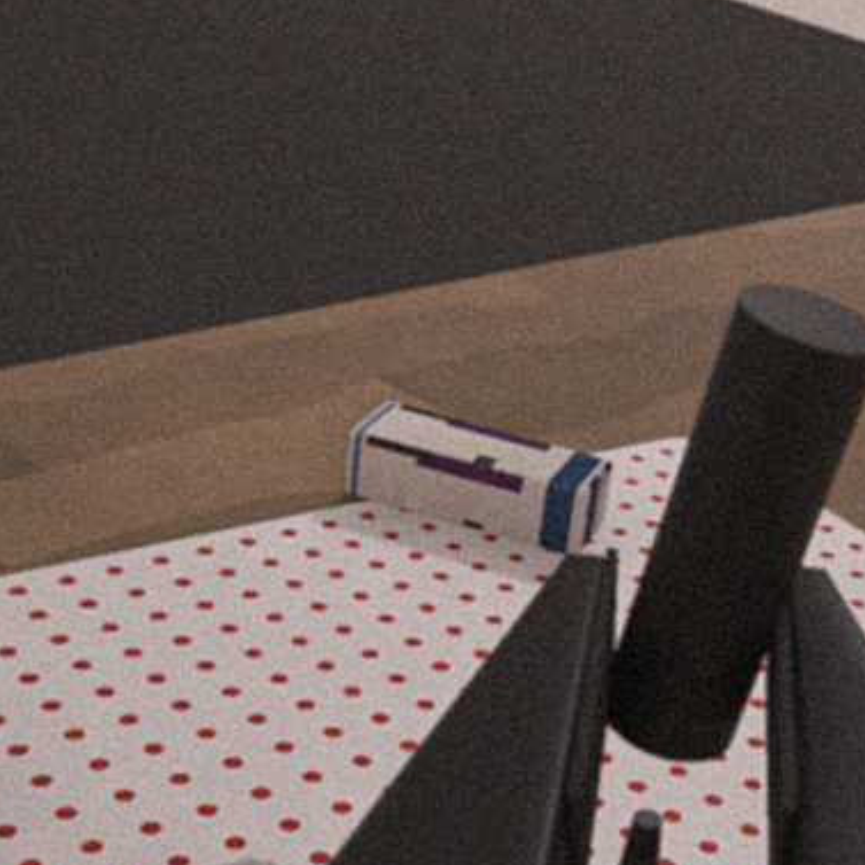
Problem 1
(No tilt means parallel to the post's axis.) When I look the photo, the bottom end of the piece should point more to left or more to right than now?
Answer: right

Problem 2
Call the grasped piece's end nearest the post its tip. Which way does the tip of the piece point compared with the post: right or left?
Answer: Left

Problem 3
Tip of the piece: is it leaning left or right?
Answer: Left.

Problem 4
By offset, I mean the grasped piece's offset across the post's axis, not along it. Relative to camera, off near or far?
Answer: Far

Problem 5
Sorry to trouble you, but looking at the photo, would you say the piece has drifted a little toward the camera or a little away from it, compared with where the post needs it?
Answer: away

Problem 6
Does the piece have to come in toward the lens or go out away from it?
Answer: in
